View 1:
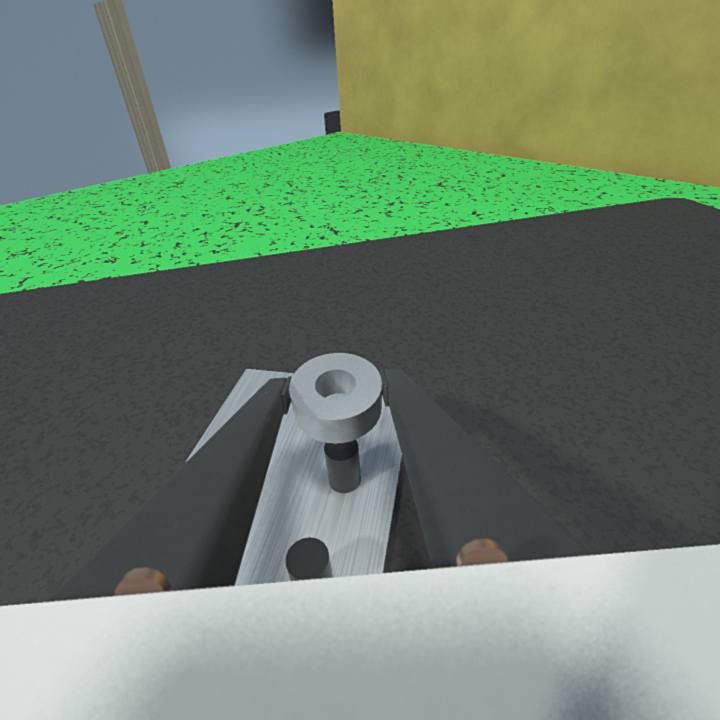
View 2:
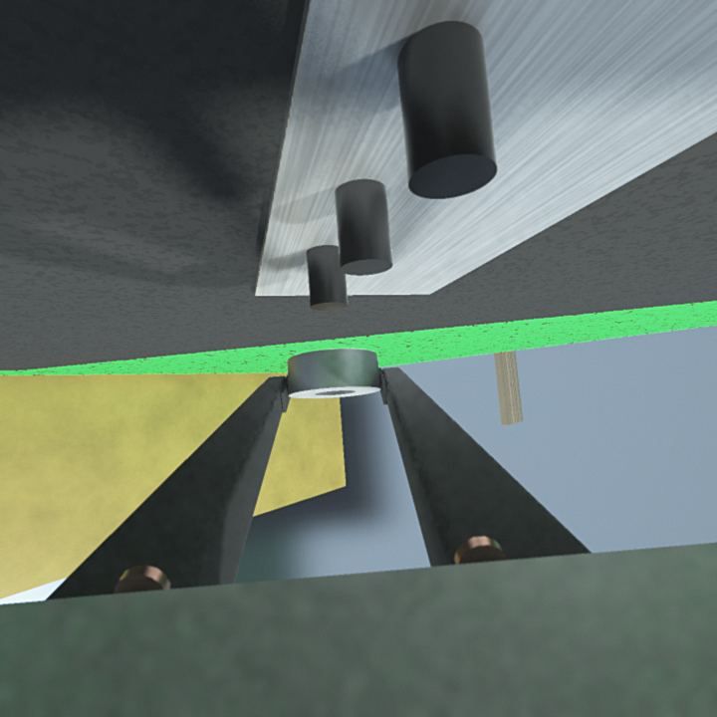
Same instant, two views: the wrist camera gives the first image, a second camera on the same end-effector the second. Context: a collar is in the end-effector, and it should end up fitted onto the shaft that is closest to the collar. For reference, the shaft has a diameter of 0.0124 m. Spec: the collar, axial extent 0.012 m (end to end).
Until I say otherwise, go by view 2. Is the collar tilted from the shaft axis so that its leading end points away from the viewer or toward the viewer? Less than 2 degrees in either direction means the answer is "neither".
Away
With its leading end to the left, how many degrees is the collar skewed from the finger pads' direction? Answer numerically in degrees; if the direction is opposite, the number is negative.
-0.1
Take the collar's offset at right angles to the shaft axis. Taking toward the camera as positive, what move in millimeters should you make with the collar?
3 mm
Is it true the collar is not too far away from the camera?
No
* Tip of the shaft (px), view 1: (341, 447)
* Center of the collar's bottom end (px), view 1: (338, 407)
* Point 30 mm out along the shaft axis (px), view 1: (334, 382)
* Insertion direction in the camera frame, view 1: [0.05, 0.80, 0.60]
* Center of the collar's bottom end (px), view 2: (332, 357)
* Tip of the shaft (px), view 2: (329, 306)
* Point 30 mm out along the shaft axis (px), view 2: (335, 399)
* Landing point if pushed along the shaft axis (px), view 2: (329, 308)
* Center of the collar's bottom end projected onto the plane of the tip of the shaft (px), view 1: (341, 440)
